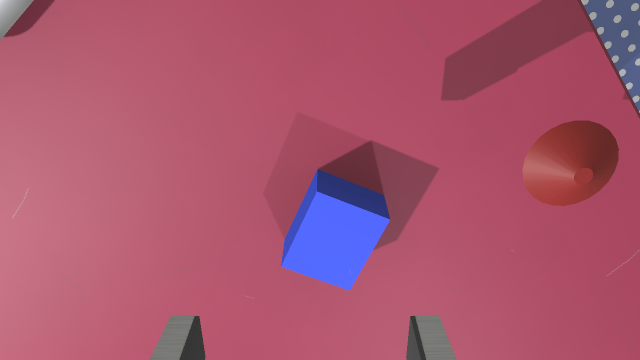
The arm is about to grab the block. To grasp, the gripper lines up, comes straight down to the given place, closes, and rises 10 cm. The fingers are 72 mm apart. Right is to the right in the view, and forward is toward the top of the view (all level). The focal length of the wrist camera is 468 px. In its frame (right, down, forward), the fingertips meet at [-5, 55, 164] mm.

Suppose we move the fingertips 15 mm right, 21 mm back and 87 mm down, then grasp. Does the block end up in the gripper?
Yes.

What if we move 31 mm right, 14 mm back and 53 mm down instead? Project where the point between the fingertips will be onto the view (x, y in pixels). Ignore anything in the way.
[376, 275]

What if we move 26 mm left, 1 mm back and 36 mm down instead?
[247, 274]

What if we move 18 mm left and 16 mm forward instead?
[250, 300]

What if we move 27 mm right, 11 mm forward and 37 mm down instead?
[374, 250]
